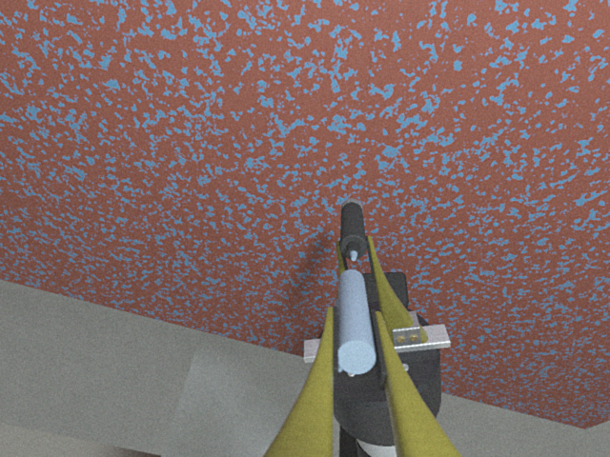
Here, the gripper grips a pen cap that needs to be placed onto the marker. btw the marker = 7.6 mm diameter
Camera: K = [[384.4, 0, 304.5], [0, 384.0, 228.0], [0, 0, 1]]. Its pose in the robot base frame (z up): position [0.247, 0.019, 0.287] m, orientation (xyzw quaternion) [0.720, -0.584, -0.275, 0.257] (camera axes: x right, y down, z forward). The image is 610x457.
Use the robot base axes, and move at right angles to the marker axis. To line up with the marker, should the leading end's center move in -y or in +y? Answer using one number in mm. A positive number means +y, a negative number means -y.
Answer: -1.6
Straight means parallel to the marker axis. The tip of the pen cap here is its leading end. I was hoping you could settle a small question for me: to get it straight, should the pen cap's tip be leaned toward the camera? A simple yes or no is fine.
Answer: Yes
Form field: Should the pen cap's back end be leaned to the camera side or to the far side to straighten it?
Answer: The back end should be leaned 8° to the far side.
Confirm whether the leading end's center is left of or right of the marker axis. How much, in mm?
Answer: left, 1.4 mm
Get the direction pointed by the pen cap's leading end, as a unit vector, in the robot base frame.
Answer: [-0.49, -0.09, -0.87]
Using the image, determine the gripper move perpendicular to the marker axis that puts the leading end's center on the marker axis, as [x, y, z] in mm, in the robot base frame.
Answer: [-0.3, -1.6, 0.2]
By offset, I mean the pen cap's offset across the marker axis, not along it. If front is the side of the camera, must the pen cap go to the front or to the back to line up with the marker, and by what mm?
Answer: To the back, 0.8 mm.
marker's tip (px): [353, 258]
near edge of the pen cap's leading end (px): [350, 269]
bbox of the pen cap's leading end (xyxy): [338, 269, 364, 292]
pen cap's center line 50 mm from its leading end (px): [355, 344]
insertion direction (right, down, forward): [0.10, -0.37, 0.92]
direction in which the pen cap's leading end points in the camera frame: [0.09, -0.24, 0.97]
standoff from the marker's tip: 22.7 mm
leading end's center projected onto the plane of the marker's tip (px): [350, 257]
